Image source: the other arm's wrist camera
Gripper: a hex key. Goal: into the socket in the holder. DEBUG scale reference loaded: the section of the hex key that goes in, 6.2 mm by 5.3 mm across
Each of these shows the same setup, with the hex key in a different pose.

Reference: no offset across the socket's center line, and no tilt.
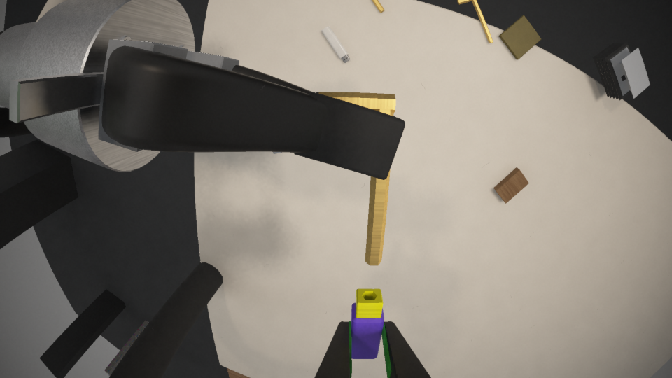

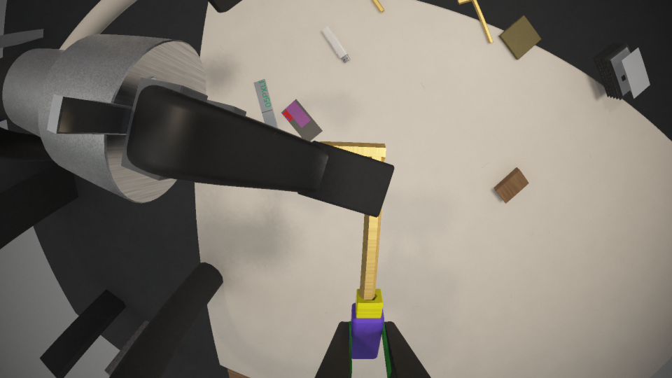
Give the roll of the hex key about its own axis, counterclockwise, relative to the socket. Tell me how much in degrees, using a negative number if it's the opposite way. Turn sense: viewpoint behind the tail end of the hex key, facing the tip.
1
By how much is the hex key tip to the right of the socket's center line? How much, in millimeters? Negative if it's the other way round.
-1.0
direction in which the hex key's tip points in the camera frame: [-0.03, 0.99, 0.14]

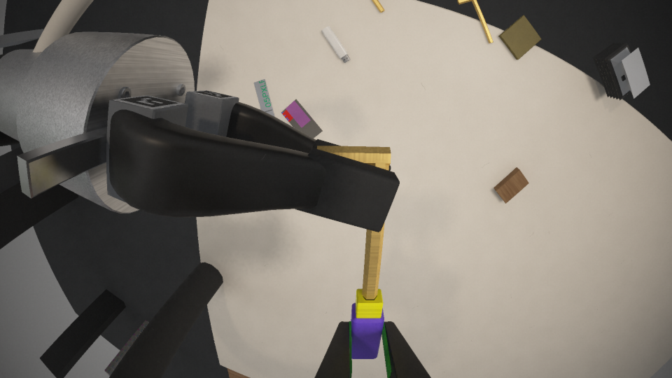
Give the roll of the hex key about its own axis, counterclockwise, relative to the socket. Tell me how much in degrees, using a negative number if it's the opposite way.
0
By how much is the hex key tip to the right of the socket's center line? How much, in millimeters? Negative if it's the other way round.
0.0
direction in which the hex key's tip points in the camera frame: [-0.01, 0.94, 0.34]

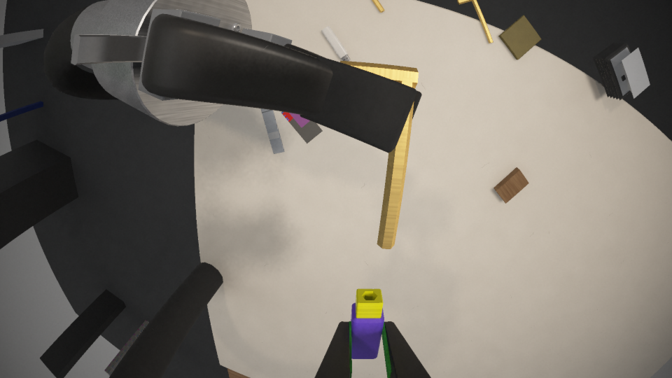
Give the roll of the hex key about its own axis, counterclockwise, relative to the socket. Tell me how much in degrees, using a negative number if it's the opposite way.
-1
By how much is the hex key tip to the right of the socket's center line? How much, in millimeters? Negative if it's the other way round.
3.8
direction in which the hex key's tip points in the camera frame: [-0.06, 0.94, 0.33]

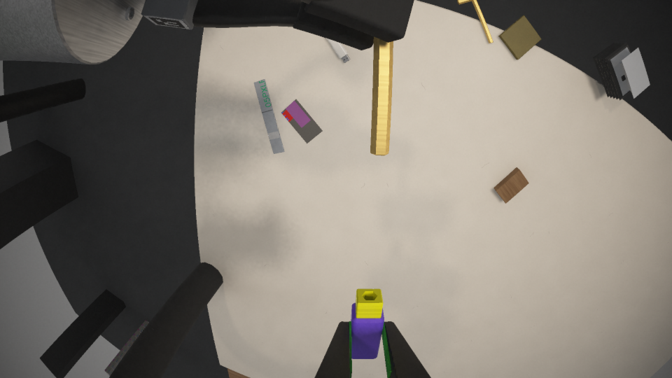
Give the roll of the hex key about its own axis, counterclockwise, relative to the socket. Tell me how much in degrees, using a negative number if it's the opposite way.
0
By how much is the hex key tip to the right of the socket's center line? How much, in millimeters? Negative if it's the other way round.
-0.7
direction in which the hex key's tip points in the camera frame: [-0.01, 0.94, 0.34]

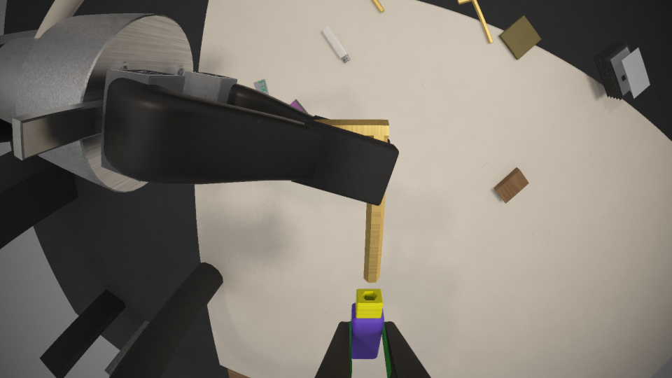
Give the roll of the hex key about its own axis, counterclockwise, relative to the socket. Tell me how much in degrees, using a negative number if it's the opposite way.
0
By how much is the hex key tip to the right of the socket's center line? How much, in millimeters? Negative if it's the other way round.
0.0
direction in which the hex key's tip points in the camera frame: [0.01, 0.94, 0.33]
